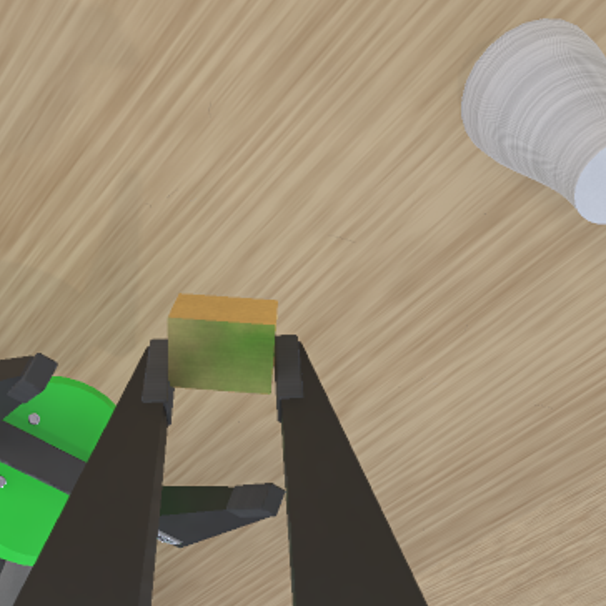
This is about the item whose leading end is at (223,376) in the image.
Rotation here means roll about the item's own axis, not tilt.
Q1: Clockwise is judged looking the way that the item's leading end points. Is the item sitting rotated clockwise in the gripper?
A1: yes
